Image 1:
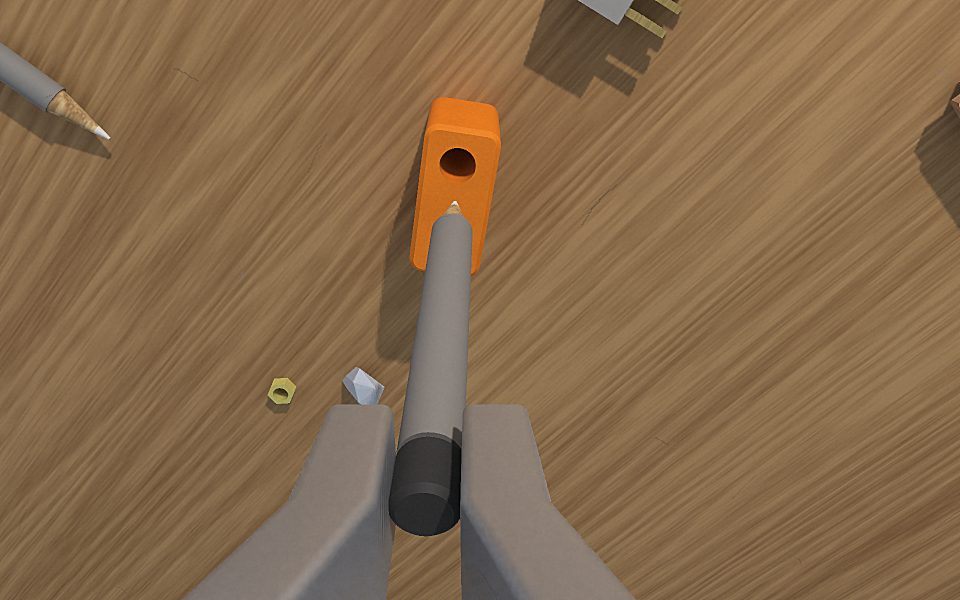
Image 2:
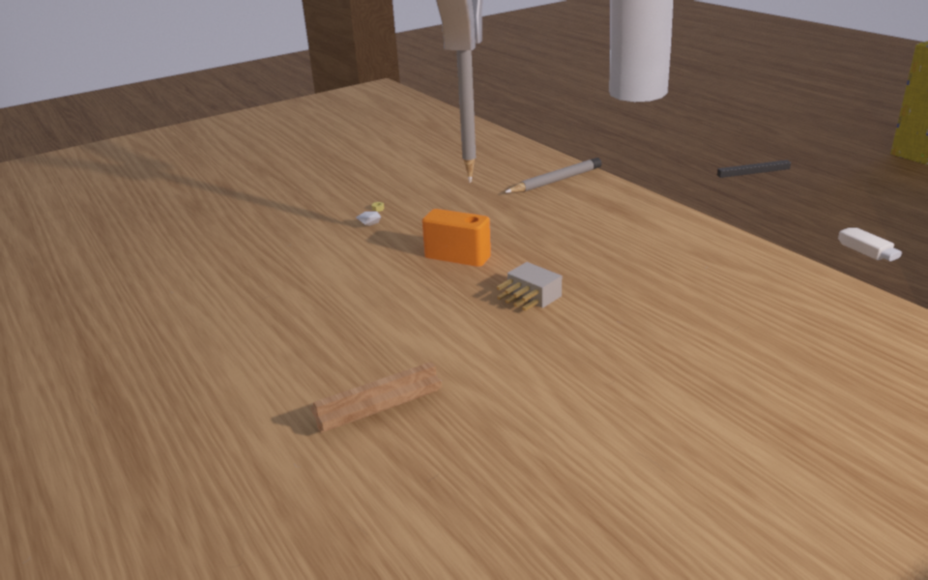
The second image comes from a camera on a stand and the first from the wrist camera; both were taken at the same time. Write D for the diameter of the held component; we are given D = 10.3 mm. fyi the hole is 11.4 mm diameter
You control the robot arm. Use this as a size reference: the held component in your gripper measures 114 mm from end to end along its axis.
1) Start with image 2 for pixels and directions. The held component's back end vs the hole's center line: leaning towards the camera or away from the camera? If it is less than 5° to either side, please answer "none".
none
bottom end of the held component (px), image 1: (455, 202)
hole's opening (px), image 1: (457, 165)
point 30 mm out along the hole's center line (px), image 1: (455, 201)
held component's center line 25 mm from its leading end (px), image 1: (451, 241)
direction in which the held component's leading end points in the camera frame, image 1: [0.01, -0.49, 0.87]
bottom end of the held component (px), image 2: (470, 182)
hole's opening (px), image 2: (471, 219)
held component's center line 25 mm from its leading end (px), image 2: (468, 150)
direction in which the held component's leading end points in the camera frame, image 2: [0.05, 0.86, 0.50]
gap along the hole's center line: 31 mm
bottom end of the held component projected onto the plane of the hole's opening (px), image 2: (471, 219)
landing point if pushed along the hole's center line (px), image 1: (457, 164)
